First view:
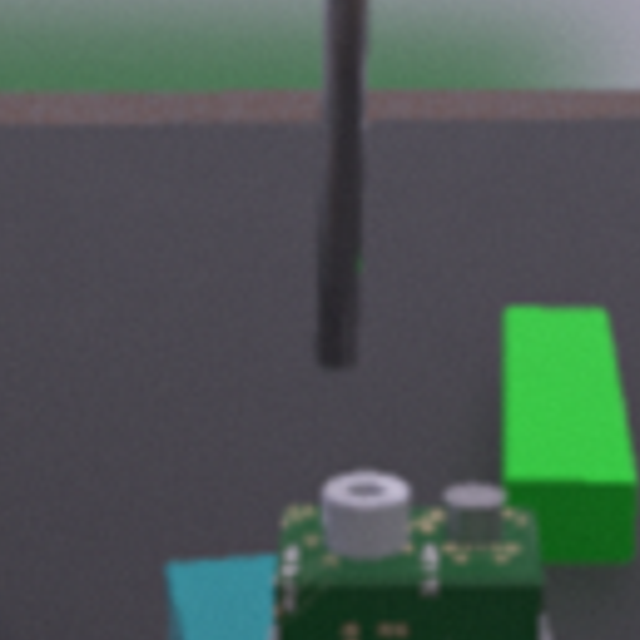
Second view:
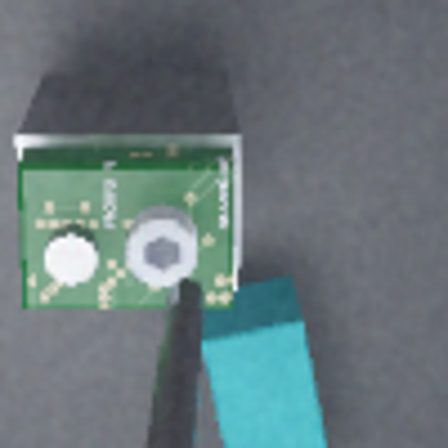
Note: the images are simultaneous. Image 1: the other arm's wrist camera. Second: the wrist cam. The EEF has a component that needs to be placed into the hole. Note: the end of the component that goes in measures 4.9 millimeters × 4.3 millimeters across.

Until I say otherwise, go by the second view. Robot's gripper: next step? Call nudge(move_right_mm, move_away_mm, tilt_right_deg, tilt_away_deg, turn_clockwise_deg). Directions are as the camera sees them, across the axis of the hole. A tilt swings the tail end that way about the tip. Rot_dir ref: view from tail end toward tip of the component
nudge(-3.2, 0.2, 3, 1, 17)
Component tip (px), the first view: (336, 364)
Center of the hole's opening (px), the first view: (365, 488)
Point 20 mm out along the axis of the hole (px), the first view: (363, 328)
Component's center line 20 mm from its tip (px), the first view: (341, 195)
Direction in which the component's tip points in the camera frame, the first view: [-0.11, 0.90, 0.43]
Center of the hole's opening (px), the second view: (162, 253)
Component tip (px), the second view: (186, 292)
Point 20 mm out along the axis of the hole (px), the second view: (161, 306)
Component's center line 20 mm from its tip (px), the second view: (180, 353)
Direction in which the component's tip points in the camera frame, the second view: [0.07, -0.27, 0.96]
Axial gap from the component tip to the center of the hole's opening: 15.6 mm
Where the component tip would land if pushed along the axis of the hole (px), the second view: (185, 252)
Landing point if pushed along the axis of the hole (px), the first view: (338, 488)
